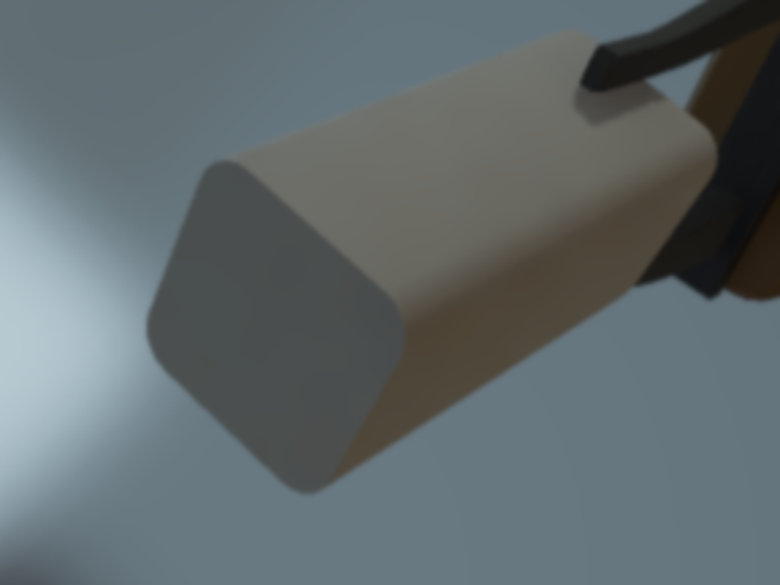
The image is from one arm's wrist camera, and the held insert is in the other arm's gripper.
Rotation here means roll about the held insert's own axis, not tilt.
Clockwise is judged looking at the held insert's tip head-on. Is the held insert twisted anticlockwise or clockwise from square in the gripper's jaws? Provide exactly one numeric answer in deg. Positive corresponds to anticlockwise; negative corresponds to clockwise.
-8
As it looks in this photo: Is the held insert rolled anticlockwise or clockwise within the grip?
clockwise
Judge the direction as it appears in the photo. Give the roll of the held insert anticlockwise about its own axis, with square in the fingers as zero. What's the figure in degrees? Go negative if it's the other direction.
-8
